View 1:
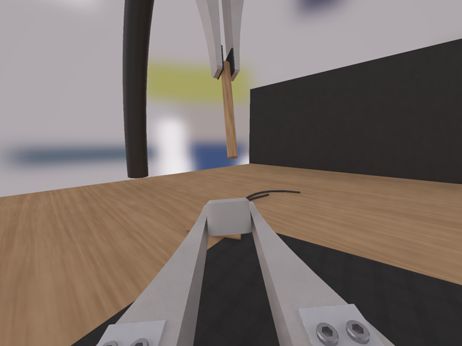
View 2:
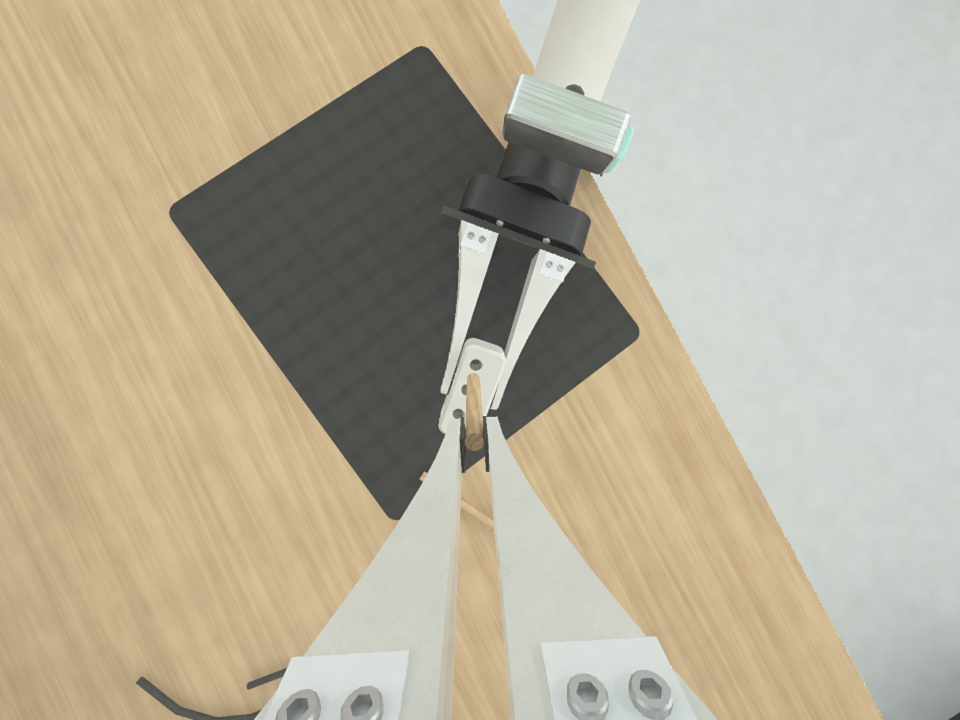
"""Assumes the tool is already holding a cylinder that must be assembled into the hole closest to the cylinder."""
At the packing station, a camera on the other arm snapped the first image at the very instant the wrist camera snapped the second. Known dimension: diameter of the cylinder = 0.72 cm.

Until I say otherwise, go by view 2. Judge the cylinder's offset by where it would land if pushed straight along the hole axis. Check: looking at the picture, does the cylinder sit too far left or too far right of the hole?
Too far left
